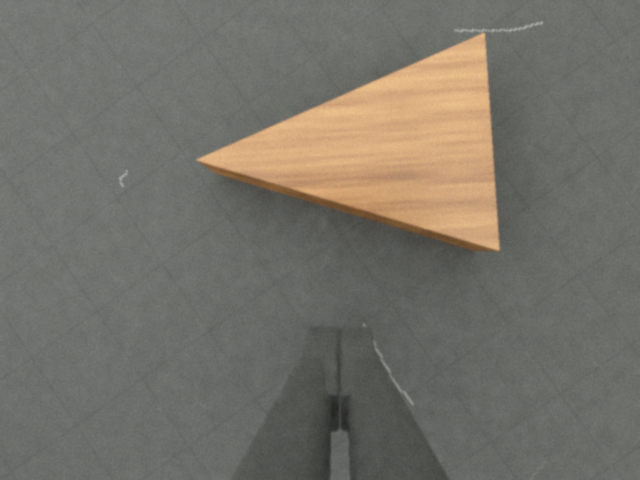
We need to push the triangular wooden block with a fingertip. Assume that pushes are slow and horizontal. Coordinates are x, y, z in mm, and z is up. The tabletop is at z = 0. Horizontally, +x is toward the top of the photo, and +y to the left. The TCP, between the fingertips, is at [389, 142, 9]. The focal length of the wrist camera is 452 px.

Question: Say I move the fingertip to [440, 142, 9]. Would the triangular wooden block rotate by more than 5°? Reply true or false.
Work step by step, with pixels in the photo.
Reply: The push goes from [339, 342] to [338, 126].
In the photo, it goes mostly up.
The center of mass is at [387, 155].
The push's line passes left of the center of mass.
Pushing up, left of the center of mass, turns it clockwise.
Answer: true
